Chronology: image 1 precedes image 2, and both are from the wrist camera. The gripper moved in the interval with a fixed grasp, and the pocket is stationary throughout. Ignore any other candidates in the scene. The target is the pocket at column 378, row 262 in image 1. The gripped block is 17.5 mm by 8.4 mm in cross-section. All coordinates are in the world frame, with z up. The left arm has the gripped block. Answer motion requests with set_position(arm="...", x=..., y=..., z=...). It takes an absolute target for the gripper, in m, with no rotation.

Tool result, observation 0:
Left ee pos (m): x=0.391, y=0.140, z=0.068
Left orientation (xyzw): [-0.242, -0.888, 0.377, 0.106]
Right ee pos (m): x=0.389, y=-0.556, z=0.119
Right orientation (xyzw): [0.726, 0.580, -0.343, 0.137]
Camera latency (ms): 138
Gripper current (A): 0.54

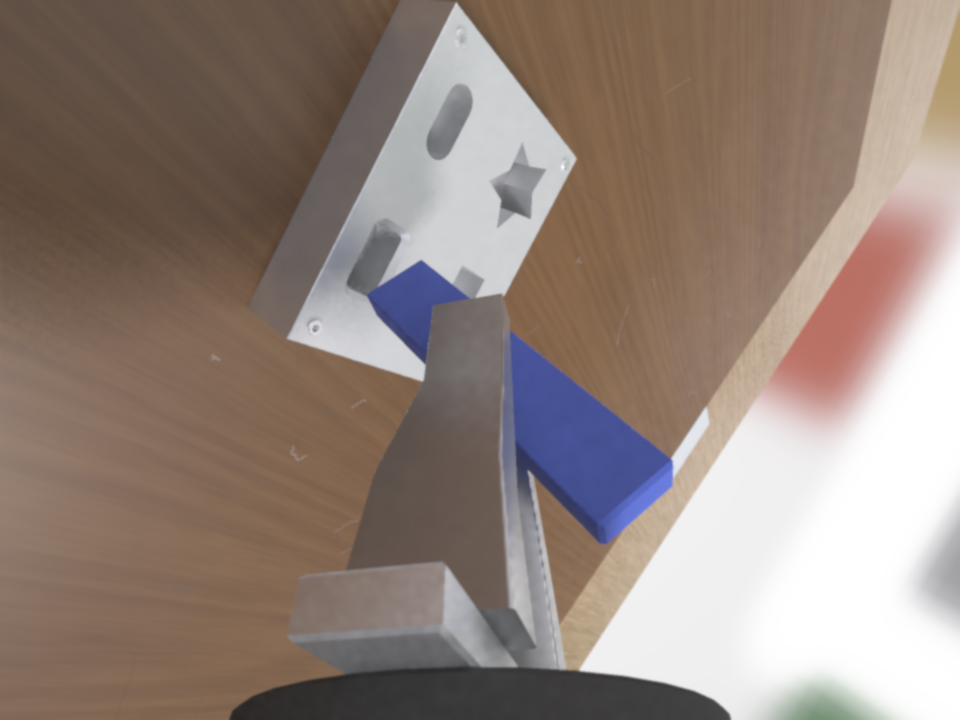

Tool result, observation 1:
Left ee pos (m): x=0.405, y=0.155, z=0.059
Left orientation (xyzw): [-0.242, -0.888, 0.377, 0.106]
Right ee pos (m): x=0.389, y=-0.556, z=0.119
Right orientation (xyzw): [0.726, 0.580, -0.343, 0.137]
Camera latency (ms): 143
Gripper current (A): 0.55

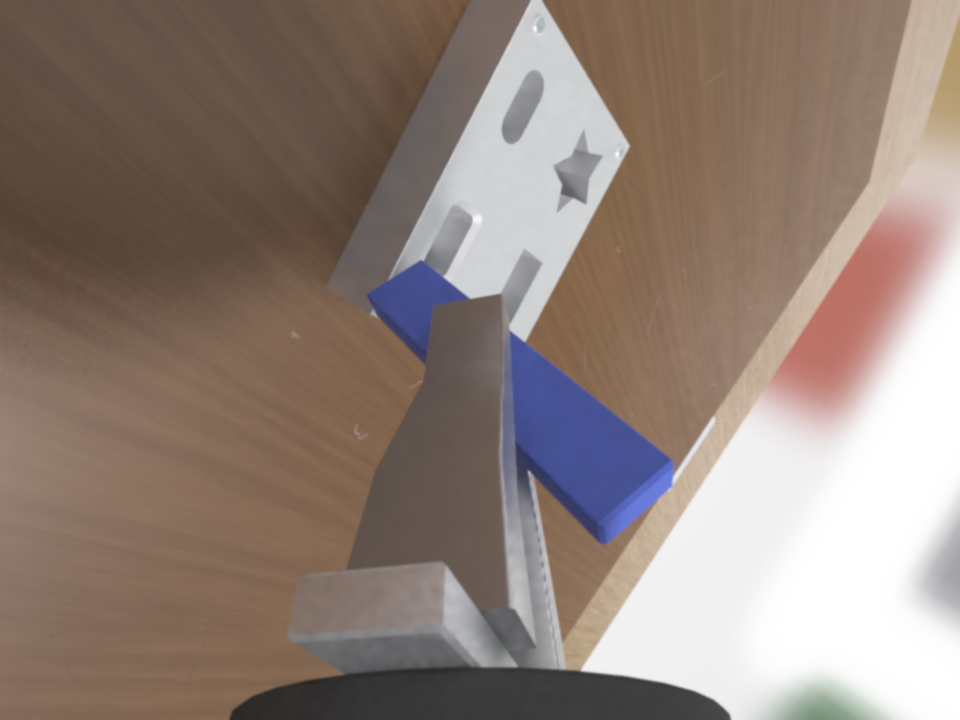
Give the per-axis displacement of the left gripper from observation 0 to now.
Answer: x=0.014, y=0.015, z=-0.009
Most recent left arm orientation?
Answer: [-0.242, -0.888, 0.377, 0.106]
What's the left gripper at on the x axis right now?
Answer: 0.405 m
